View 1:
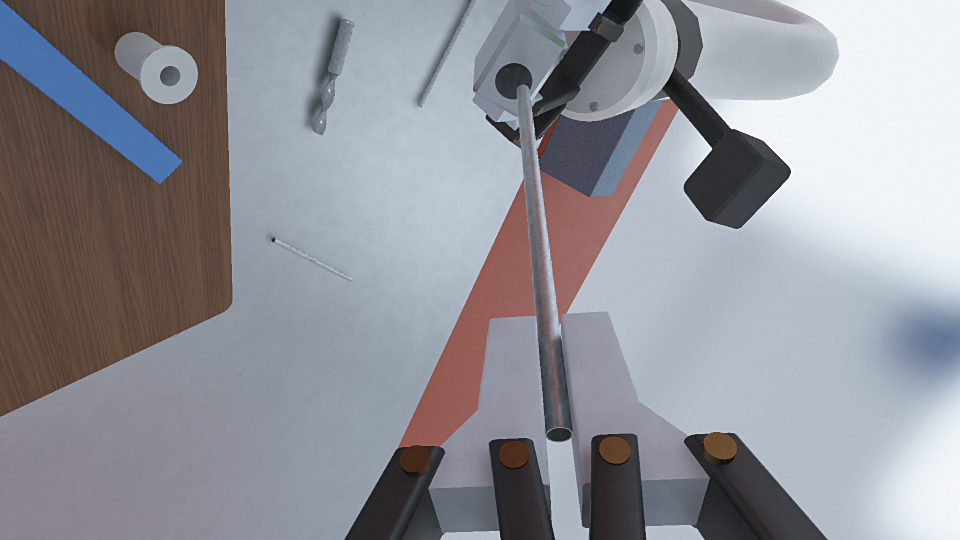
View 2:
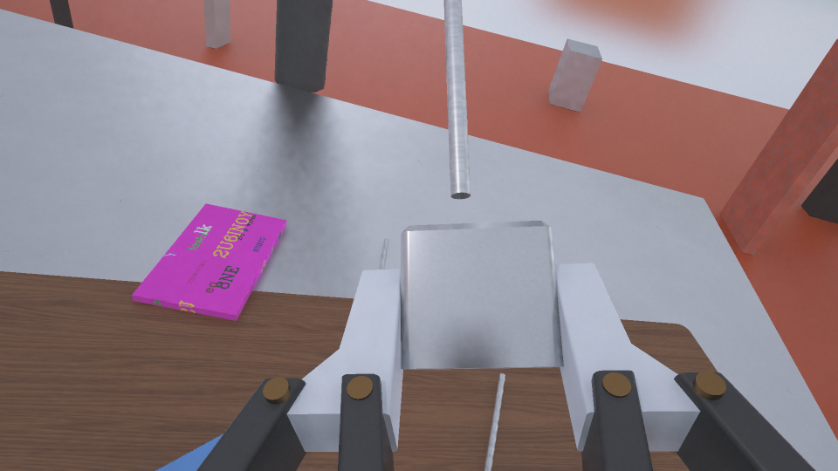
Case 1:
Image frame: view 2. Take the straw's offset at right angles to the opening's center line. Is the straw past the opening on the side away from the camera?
No
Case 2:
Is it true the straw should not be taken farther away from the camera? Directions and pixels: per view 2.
No
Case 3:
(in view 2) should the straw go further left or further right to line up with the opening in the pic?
further left
